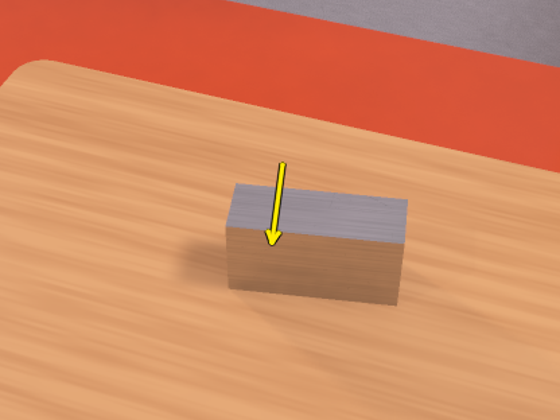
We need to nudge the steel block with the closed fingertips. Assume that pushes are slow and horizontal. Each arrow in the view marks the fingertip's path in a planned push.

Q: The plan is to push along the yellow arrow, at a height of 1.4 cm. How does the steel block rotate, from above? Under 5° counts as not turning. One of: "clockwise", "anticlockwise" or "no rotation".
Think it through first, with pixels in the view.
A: The push goes from (282, 164) to (272, 242).
In the view, it goes mostly down.
The center of mass is at (316, 244). Projected to the push's height, it's at (316, 253).
The push's line passes left of the center of mass.
Pushing down, left of the center of mass, turns it counterclockwise.
Answer: anticlockwise
